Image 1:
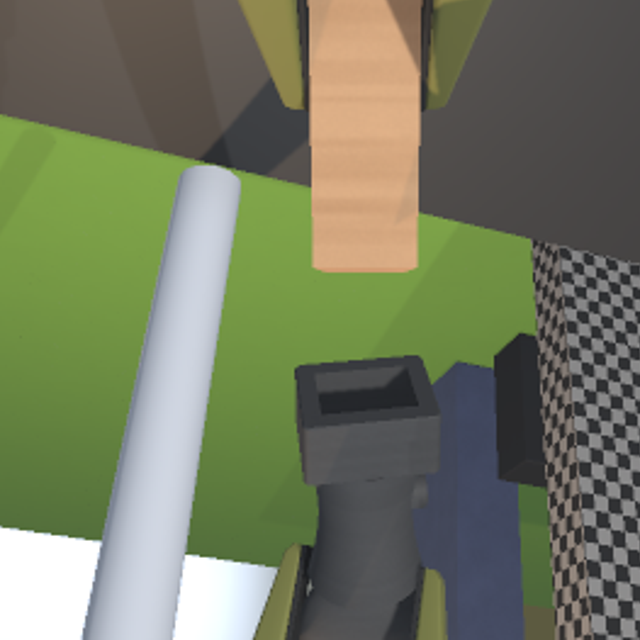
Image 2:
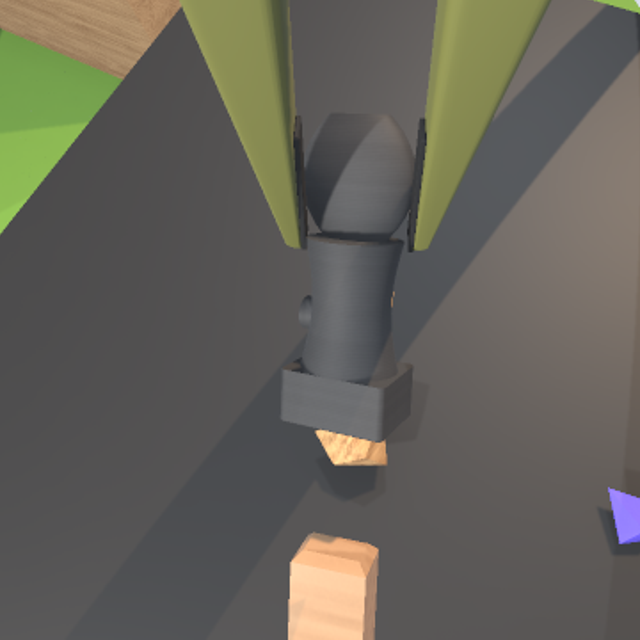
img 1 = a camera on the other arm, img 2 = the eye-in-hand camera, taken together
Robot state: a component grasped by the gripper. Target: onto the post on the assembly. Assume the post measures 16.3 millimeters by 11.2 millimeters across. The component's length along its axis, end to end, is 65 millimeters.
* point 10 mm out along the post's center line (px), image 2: [338, 502]
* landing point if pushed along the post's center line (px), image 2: [341, 536]
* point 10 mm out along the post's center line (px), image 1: [365, 315]
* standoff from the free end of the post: 27.2 mm
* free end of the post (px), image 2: [336, 546]
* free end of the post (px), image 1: [365, 261]
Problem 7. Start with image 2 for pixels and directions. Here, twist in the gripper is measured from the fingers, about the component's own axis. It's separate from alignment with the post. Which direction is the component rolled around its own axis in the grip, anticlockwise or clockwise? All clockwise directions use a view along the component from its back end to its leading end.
clockwise
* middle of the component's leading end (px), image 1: [365, 389]
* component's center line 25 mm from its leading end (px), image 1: [365, 506]
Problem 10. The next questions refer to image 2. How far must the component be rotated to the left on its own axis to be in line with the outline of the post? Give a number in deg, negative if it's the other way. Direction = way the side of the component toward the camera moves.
-8
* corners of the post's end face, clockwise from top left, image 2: [314, 532], [368, 543], [359, 561], [303, 549]
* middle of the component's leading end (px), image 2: [346, 417]
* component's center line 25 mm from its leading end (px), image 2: [351, 303]
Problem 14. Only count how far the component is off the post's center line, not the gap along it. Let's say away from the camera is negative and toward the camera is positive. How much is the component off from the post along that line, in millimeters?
-3.9 mm
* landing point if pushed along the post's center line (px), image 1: [365, 249]
